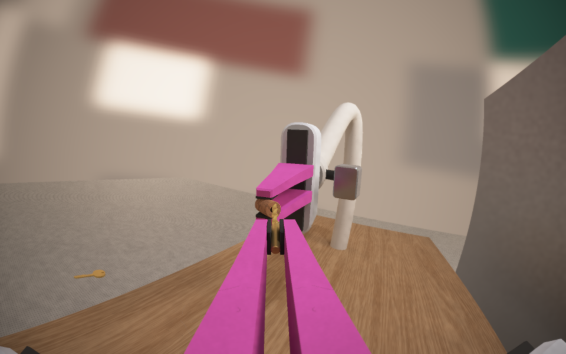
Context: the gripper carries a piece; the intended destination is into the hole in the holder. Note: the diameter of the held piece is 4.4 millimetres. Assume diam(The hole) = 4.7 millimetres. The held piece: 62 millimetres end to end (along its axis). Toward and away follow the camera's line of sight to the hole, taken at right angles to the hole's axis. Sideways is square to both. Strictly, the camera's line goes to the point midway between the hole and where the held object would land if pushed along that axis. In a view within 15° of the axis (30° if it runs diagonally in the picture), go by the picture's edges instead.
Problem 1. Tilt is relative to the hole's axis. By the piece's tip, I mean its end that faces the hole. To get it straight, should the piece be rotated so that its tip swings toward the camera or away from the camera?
Toward the camera

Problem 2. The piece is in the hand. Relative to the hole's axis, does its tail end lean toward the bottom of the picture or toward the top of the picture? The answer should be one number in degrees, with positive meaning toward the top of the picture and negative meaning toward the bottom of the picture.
-18

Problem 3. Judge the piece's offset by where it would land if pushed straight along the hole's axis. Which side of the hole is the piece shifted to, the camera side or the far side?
The camera side, 1.4 mm.
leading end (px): (275, 206)
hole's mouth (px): (273, 209)
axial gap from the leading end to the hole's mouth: 3.1 mm
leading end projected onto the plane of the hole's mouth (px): (273, 205)
